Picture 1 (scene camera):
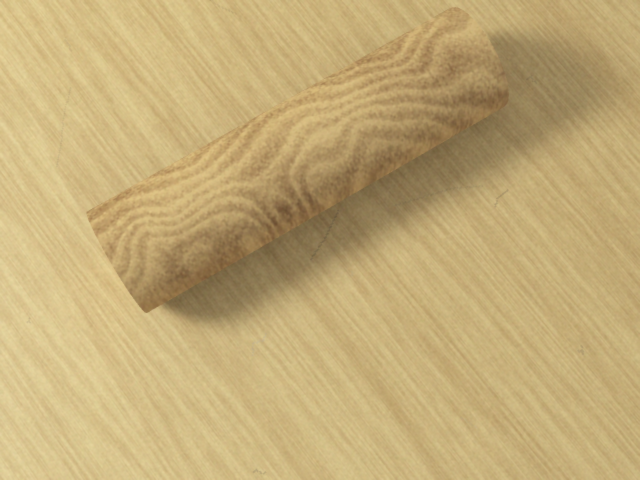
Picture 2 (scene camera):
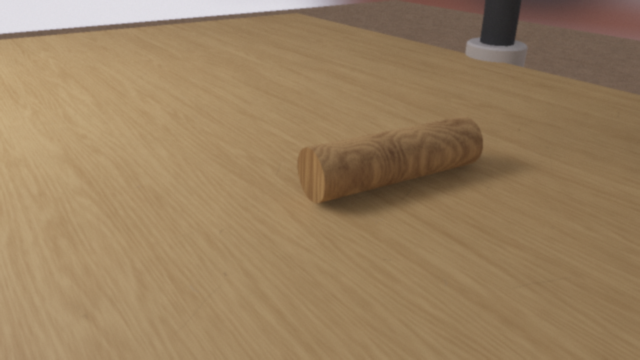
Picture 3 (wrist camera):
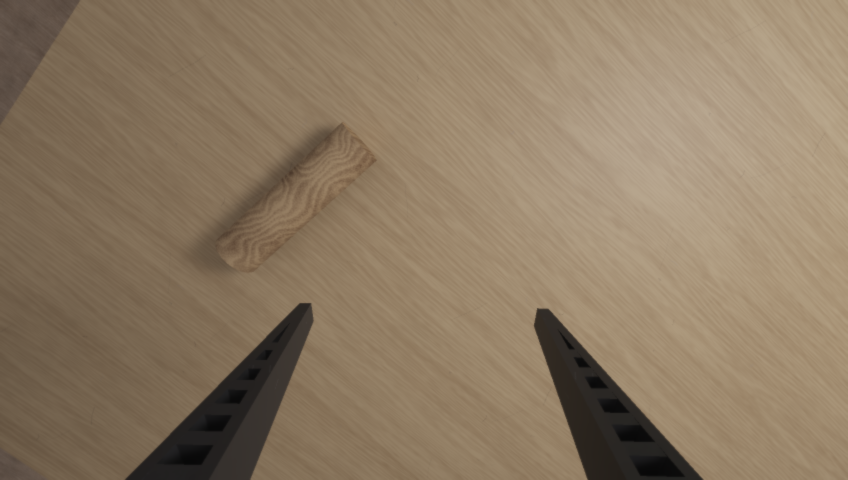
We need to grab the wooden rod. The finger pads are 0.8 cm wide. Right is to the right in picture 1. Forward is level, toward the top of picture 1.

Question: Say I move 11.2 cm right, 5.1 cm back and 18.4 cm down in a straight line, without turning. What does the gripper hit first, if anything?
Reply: The wooden rod
